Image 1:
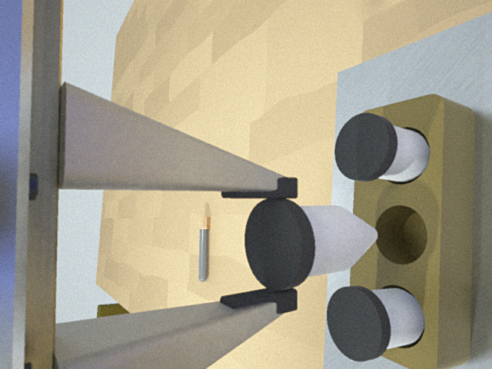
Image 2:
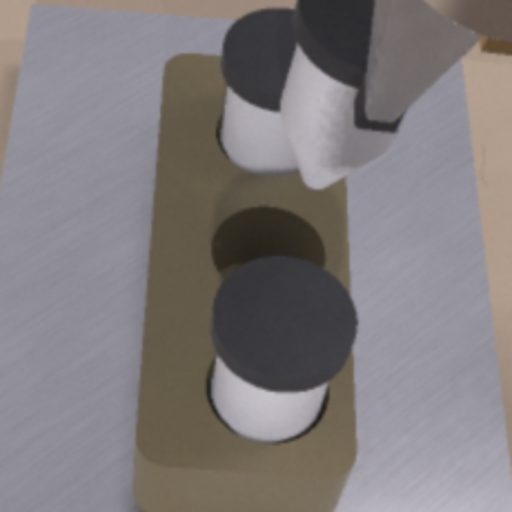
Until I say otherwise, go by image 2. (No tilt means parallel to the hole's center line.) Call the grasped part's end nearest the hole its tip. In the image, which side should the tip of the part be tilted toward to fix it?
Right
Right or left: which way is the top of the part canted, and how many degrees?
Right, 4 degrees
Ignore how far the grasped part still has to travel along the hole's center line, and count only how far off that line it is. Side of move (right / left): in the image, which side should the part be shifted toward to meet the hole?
Left
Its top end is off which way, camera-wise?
Toward the camera.
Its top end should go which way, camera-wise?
Away from the camera.
